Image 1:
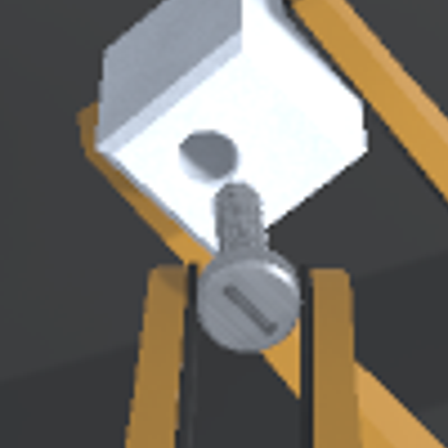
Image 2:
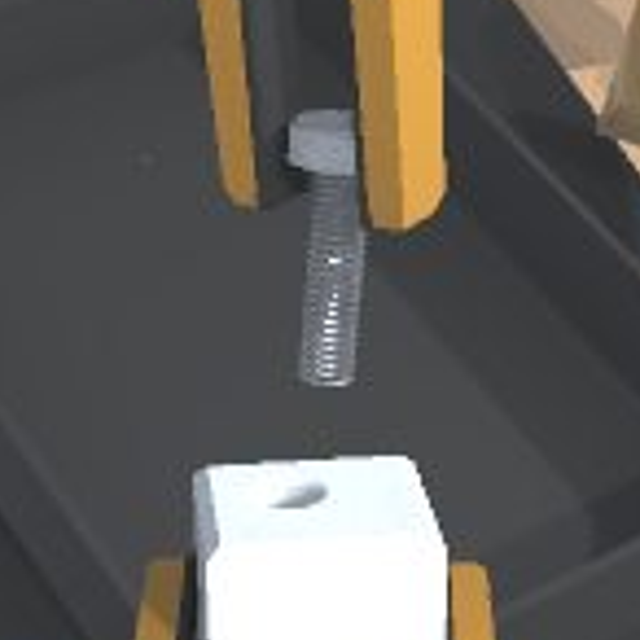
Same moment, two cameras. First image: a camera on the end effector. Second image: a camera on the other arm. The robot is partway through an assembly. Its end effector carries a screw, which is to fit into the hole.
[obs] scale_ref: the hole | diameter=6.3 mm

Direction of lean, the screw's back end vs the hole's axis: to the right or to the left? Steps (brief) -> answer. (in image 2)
Leading end at (325, 377)
20 mm back along its center line: (344, 151)
If it were straight, that would be at (322, 153)
The difference has a component of 22.3 px to the right
At about 11.91 px/mm, that's 22.3 / 11.91 = 1.9 mm
Its back end leans asin(1.9 / 20) = 5° that way, so its leading end points to the left
Final answer: right
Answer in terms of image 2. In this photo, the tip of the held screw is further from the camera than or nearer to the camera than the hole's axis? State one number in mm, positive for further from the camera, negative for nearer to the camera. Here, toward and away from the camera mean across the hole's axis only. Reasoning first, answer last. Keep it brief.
Image 2: leading end at (325, 377), hole at (287, 492)
Image 1: leading end at (237, 201), hole at (205, 159)
Let g be the gap along the axis, d the offset away from image 2's camera, and s the offset to the right in image 2
s ≈ 3.6 mm
In image 2 it looks 10.1 mm out along the axis: 0.91 g + 0.41 d = 10.1
In image 1 it looks 4.2 mm out along the axis: 0.5 g - 0.69 d - 0.53 s = 4.2
Solving: g = 11.4 mm, d = -0.6 mm
Final answer: -0.6
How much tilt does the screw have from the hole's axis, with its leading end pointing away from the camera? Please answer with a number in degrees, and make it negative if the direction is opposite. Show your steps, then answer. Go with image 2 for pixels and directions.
If it were straight, the screw would be seen about 69° from end-on
It's seen about 72° from end-on
Its back end leans 72 - 69 = 3° further from the camera, so its leading end points nearer to the camera
Final answer: -3
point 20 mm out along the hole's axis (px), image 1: (204, 262)
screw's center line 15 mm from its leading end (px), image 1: (245, 271)
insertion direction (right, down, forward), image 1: [-0.02, -0.55, 0.84]
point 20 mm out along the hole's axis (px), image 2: (282, 282)
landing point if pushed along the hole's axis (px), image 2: (327, 494)
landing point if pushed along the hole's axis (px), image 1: (236, 145)
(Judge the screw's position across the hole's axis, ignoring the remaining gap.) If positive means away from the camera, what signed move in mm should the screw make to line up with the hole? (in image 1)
+1.7 mm
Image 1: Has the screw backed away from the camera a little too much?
No
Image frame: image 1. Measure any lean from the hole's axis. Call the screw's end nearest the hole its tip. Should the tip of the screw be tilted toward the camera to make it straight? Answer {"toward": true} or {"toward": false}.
{"toward": true}
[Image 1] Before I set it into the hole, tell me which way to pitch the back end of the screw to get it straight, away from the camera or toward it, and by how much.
Away from the camera by 6°
